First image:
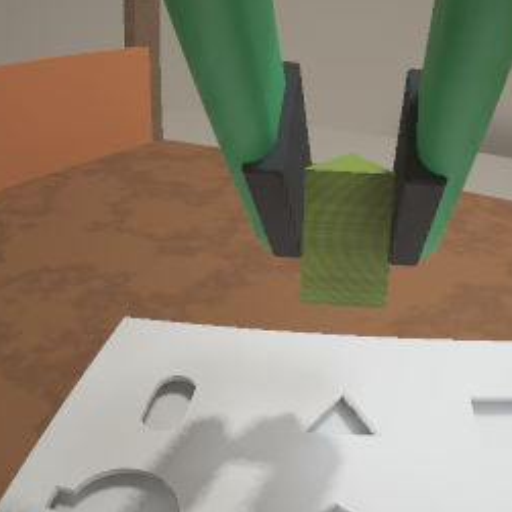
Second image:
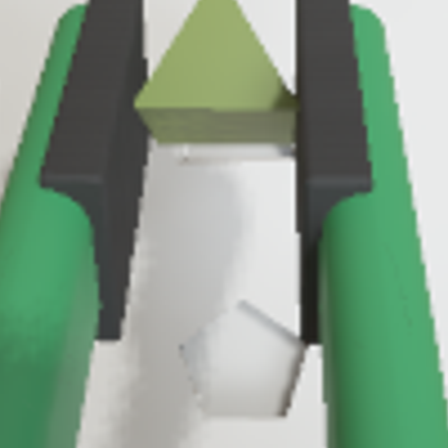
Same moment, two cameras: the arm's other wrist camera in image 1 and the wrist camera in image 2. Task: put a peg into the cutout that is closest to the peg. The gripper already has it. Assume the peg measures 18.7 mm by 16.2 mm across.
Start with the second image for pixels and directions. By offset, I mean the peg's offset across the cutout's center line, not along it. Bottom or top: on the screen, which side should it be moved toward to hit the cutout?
top
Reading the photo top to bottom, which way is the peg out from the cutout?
Toward the bottom
